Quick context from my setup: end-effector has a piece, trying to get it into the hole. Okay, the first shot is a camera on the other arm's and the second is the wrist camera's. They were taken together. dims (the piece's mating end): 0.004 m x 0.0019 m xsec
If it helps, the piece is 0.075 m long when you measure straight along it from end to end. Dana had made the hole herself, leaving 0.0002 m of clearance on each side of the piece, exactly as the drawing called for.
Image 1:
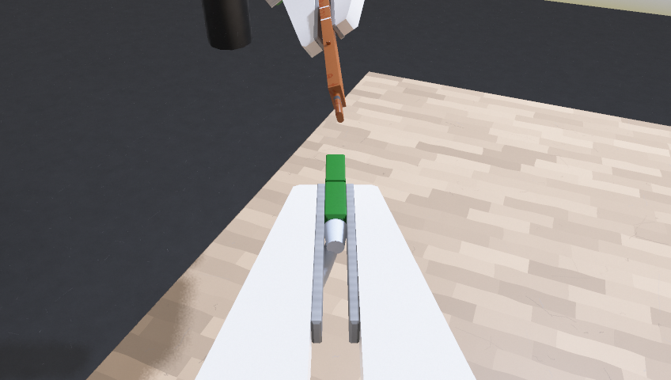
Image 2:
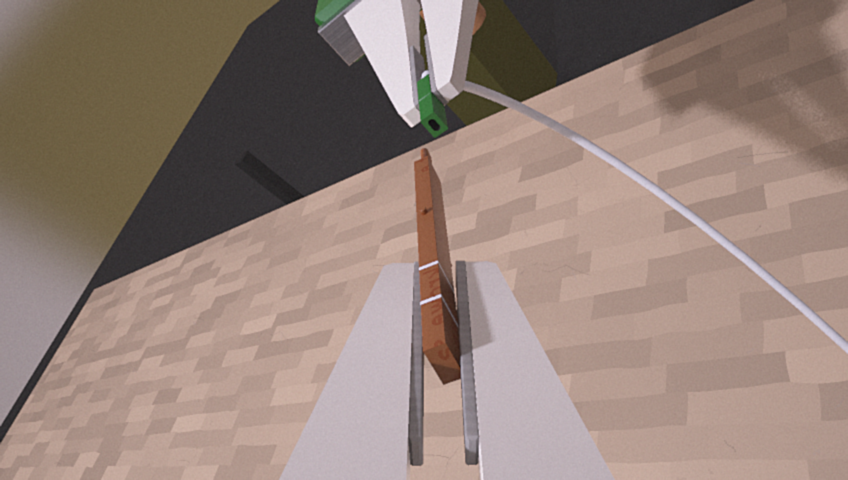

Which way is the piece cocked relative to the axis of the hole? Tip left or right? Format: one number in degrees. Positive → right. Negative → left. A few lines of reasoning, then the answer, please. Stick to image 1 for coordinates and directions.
Tip at [339, 117]
50 mm back along its center line: [329, 33]
If it were straight, that would be at [338, 50]
The difference has a component of 9.7 px left
At about 2.82 px/mm, that's 9.7 / 2.82 = 3.4 mm
Its tail end leans asin(3.4 / 50) = 4° that way, so its tip points right
Answer: 4
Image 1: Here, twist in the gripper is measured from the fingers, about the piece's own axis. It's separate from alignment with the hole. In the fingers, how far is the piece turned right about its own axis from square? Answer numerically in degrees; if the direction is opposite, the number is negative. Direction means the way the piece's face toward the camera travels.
22
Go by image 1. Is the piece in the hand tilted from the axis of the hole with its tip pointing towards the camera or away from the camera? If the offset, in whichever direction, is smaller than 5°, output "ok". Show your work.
Tip at [339, 117]
50 mm back along its center line: [329, 33]
If it were straight, that would be at [338, 50]
The difference has a component of 16.6 px towards the camera
At about 2.76 px/mm, that's 16.6 / 2.76 = 6.0 mm
Its tail end leans asin(6.0 / 50) = 7° that way, so its tip points away from the camera
Answer: away
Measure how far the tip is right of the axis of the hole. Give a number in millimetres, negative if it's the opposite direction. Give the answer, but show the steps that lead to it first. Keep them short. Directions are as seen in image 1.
Tip at [339, 117], hole at [335, 165]
Gap along the axis ≈ 18.3 mm
Pushed straight in, it lands at [340, 152]
Its miss has a component of 4.9 px right
Scale that way ≈ 3.98 px/mm
Offset = 4.9 / 3.98 = 1.2 mm
Answer: 1.2
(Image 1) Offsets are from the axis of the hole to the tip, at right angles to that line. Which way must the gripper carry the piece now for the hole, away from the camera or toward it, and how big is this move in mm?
Away from the camera, 3.8 mm.
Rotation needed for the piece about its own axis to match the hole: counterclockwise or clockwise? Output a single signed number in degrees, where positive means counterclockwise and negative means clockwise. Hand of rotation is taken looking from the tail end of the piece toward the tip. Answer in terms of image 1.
14
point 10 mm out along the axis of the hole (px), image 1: [335, 145]
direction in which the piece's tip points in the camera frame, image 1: [0.07, 0.69, -0.72]
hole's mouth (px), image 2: [434, 125]
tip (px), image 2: [425, 154]
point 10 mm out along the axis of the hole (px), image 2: [436, 144]
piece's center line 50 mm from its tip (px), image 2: [436, 269]
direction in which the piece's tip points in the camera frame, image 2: [-0.03, -0.54, 0.84]
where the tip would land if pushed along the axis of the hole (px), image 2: [422, 117]
